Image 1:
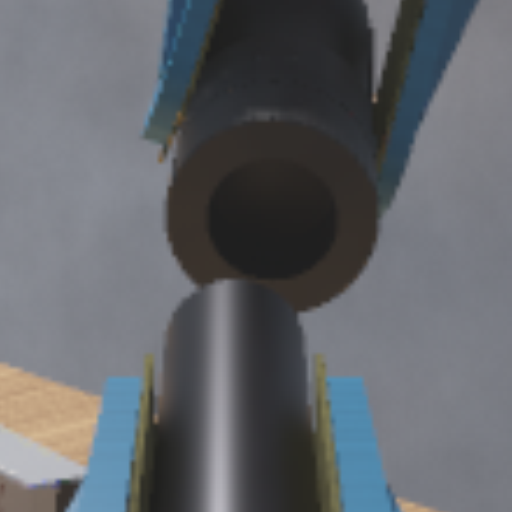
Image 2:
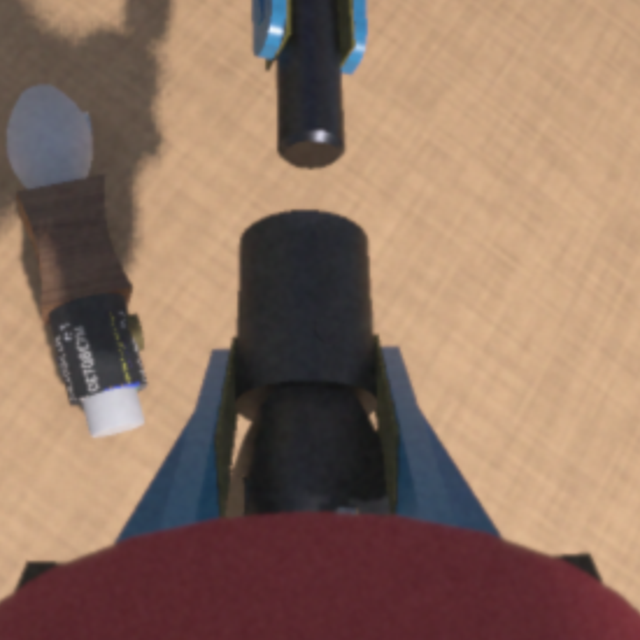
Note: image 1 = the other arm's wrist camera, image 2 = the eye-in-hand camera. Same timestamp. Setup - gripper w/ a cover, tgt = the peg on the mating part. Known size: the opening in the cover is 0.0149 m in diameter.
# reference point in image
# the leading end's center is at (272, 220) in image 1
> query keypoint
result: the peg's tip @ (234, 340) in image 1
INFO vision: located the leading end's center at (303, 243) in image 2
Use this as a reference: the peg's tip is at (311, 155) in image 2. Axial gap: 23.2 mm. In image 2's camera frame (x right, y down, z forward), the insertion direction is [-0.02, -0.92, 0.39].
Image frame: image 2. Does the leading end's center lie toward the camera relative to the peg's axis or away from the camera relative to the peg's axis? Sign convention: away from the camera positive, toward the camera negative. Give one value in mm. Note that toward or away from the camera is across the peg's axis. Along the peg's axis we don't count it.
-7

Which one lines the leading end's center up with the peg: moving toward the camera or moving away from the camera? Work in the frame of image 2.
Away

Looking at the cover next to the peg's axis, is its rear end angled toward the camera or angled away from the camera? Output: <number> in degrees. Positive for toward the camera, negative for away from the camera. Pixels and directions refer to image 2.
5

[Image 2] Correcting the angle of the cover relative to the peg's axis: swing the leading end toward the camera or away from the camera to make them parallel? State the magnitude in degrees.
5 degrees toward
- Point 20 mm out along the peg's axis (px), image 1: (234, 274)
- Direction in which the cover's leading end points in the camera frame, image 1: [-0.04, 0.40, -0.92]
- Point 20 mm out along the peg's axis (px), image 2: (314, 243)
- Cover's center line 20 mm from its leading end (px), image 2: (305, 340)
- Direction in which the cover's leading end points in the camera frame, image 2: [-0.01, -0.88, 0.47]
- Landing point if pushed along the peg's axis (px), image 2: (301, 138)
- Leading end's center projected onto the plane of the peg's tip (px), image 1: (276, 290)
